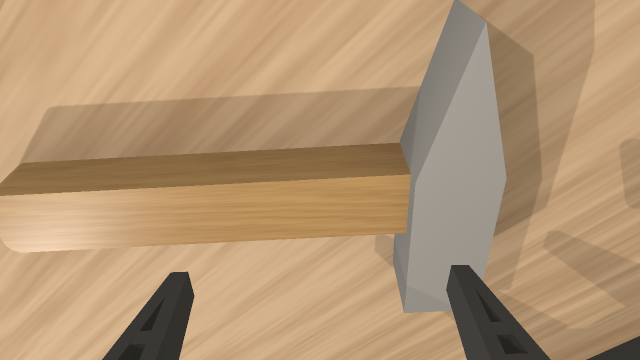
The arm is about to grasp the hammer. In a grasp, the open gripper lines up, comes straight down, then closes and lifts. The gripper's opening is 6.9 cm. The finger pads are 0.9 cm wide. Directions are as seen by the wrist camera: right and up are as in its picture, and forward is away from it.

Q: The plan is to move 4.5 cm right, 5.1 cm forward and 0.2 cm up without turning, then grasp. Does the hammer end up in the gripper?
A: Yes.
